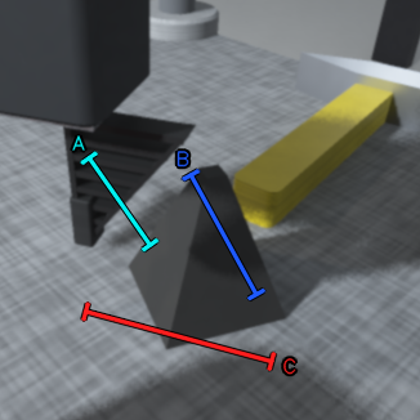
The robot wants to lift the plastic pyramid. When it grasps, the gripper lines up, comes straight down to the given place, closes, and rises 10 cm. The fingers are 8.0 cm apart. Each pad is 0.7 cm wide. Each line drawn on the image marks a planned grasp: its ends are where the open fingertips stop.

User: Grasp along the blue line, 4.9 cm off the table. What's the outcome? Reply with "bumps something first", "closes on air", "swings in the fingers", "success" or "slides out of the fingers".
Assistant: success
